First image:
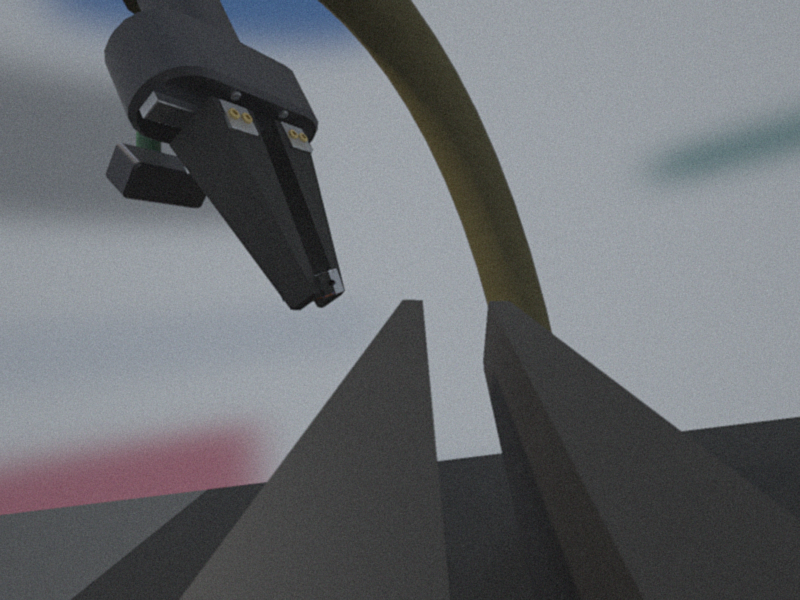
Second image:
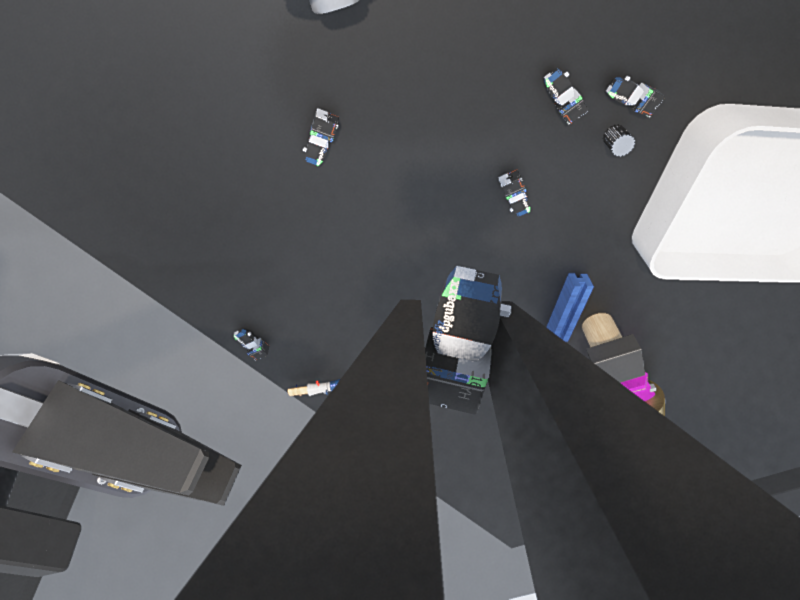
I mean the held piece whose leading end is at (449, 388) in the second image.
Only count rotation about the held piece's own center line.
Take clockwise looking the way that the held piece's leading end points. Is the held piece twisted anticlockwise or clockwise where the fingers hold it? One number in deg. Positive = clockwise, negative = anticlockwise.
11.5
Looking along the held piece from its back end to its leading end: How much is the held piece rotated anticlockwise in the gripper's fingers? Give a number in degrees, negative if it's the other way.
-11.5
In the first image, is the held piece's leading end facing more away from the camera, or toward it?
toward
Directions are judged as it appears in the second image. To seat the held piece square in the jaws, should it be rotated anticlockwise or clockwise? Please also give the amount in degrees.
11.5° anticlockwise
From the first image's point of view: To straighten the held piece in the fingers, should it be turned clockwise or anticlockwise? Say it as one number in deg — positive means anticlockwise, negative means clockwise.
-11.5
